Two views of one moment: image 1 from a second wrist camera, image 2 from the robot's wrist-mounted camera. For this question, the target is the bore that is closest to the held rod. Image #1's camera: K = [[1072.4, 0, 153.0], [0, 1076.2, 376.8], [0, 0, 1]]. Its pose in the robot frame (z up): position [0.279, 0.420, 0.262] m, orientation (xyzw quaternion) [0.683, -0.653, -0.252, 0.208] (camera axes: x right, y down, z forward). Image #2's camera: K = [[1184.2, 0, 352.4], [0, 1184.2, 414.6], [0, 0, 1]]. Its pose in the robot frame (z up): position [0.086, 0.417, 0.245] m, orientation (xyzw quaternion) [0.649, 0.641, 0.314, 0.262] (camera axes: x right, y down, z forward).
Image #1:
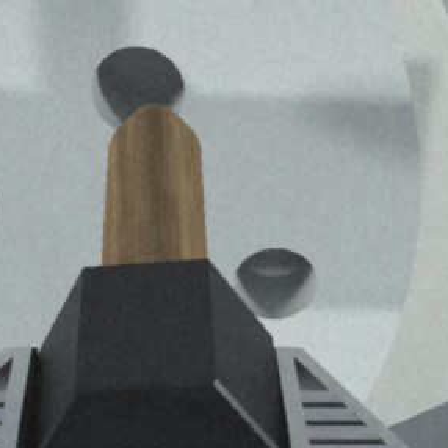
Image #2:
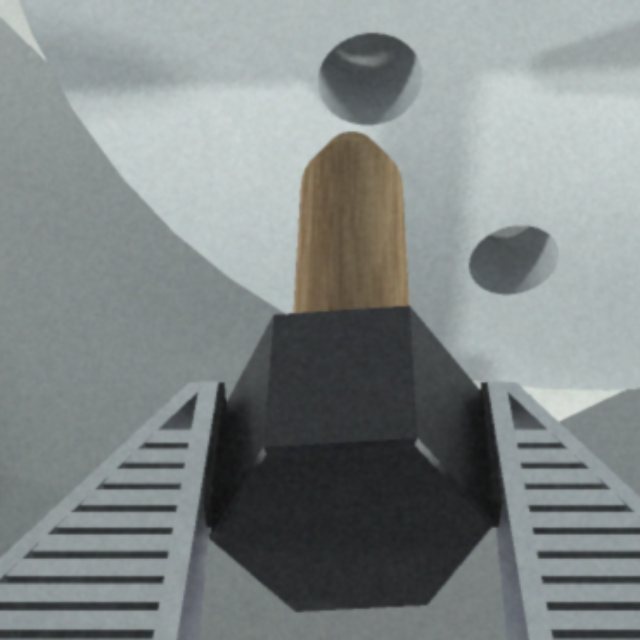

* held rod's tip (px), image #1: (154, 125)
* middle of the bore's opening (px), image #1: (137, 92)
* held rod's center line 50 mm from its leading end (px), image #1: (154, 309)
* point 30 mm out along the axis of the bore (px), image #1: (122, 165)
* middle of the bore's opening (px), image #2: (370, 80)
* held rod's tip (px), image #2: (351, 155)
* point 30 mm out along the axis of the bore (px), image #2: (386, 190)
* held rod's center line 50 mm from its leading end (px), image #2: (351, 359)
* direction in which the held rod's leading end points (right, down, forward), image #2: [0.00, -0.68, 0.73]
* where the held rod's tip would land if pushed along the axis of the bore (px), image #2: (344, 91)
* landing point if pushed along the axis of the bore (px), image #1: (161, 83)
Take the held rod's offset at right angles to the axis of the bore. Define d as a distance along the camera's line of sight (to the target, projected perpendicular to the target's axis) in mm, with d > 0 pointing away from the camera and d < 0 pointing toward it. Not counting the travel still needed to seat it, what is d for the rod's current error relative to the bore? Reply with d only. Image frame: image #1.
-2.6
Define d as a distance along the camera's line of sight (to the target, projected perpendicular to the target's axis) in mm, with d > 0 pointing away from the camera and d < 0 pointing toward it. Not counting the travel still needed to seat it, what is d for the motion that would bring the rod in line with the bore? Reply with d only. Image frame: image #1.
2.6
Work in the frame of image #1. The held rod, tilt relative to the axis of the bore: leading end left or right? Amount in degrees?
left, 5.0°
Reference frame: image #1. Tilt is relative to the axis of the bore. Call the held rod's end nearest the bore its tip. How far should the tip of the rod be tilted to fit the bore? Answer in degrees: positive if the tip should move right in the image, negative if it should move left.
+5.0°
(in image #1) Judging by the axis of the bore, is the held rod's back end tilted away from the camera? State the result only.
yes
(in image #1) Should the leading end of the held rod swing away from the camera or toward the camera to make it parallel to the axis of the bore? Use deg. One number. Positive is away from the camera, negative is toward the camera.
4.3
